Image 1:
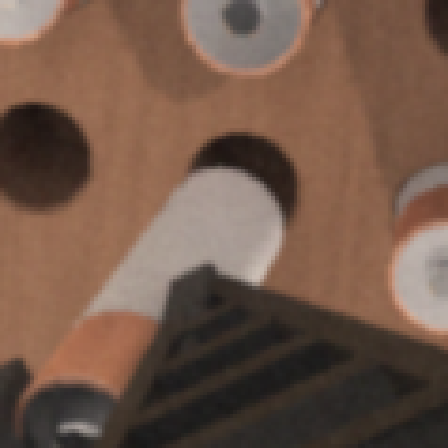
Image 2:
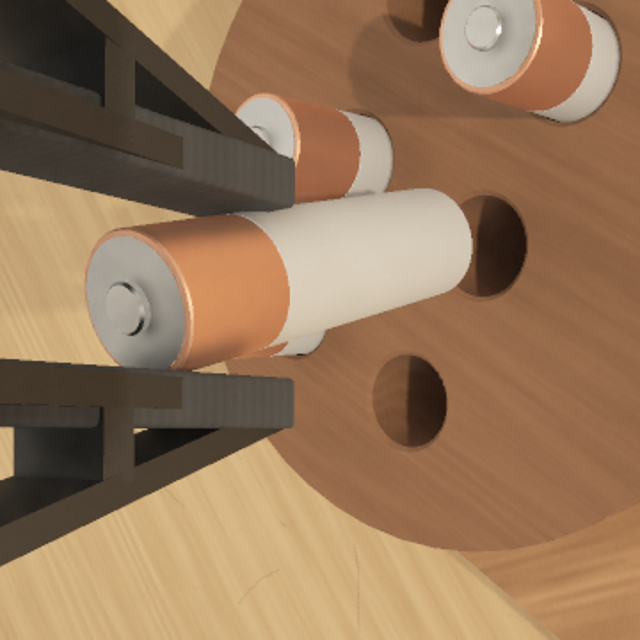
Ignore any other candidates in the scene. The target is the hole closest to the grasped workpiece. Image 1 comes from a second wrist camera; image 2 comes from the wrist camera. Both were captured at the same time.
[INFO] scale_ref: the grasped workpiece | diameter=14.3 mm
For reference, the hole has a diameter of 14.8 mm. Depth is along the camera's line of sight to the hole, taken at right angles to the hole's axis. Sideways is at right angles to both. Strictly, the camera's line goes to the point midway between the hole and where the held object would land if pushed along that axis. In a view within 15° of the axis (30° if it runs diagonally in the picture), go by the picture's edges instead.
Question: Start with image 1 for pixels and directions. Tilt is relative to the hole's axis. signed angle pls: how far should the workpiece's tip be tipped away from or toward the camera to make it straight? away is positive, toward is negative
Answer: +8°
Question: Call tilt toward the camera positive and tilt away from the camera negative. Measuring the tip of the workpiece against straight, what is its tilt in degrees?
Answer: +8°
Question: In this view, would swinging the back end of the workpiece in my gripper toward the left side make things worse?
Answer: Yes
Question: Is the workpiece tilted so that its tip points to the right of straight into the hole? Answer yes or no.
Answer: yes
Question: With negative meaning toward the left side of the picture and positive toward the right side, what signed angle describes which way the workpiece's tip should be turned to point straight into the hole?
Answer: -5°
